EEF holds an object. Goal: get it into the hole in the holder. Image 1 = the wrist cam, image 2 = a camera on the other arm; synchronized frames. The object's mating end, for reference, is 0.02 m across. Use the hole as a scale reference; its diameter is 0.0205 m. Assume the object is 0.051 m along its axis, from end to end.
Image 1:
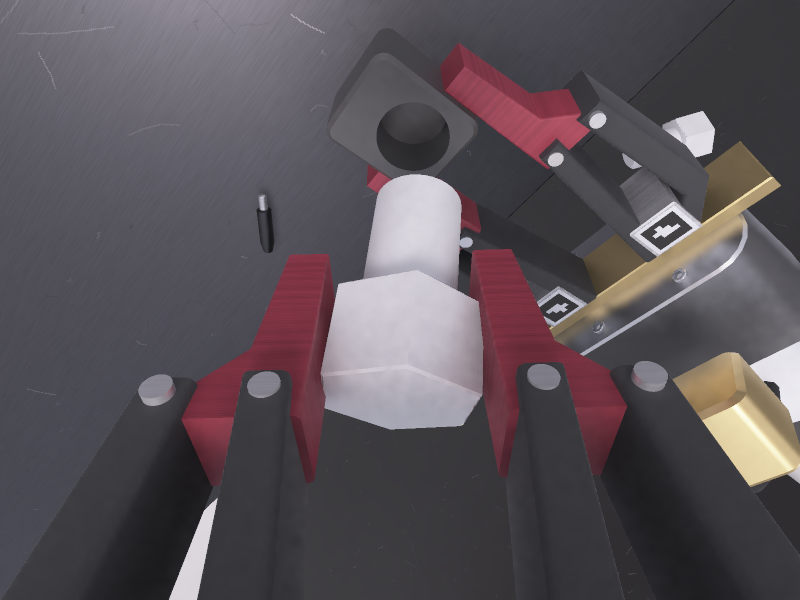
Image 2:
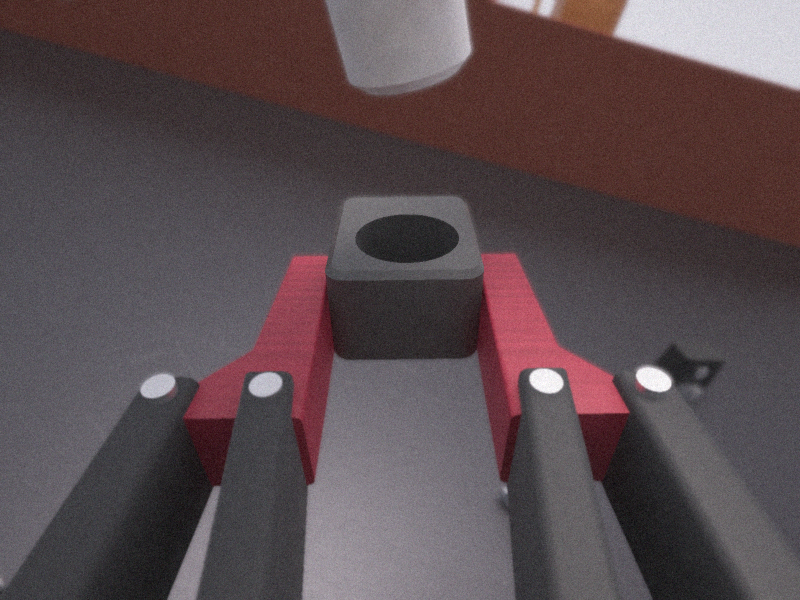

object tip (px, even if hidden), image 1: (419, 199)
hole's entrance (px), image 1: (413, 138)
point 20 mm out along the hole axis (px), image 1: (412, 176)
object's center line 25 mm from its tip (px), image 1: (409, 287)
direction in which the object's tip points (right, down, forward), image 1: [0.09, -0.84, 0.54]
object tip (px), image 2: (411, 76)
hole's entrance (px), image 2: (407, 236)
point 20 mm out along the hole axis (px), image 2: (406, 134)
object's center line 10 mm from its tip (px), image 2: (397, 7)
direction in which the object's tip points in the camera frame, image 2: [0.23, 0.76, 0.61]
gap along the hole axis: 30 mm
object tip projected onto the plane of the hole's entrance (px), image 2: (412, 240)
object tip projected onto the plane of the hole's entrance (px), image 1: (419, 139)

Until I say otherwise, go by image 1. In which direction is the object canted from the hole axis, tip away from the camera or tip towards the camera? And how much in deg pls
12° towards

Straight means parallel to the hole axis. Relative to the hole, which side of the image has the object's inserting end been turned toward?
Right

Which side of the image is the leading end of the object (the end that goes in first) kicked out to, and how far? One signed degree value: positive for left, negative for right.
-4°

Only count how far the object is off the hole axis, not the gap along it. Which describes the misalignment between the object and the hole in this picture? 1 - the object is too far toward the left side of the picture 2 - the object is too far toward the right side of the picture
2

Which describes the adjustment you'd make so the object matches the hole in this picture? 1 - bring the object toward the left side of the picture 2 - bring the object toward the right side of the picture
1

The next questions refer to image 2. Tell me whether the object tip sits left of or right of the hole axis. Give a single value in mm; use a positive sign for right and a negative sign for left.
1
